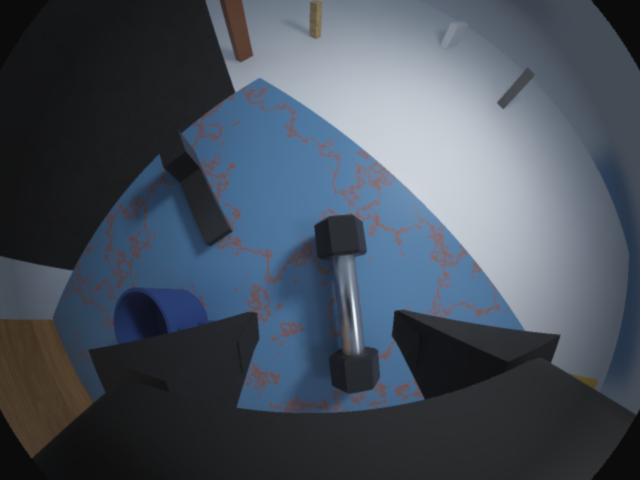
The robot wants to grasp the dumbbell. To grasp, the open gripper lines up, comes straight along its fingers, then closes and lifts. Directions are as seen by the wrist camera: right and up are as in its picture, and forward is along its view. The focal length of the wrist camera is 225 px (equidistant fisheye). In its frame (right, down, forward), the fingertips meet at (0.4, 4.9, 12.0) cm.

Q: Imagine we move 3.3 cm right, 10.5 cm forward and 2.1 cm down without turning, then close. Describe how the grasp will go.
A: It's held firmly, and lifts cleanly.

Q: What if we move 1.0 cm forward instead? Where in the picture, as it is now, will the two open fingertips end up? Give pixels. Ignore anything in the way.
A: (262, 320) and (388, 318)

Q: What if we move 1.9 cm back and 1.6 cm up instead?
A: (246, 310) and (406, 308)

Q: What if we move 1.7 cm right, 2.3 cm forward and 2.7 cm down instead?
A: (293, 349) and (401, 343)

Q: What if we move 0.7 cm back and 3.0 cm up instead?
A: (252, 277) and (400, 276)

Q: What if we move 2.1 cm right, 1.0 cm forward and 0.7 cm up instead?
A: (295, 310) and (418, 305)

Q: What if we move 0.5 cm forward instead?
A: (260, 322) and (390, 320)

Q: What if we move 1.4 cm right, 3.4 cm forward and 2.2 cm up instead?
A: (289, 278) and (398, 277)

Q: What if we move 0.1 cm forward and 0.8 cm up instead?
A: (257, 312) and (393, 310)
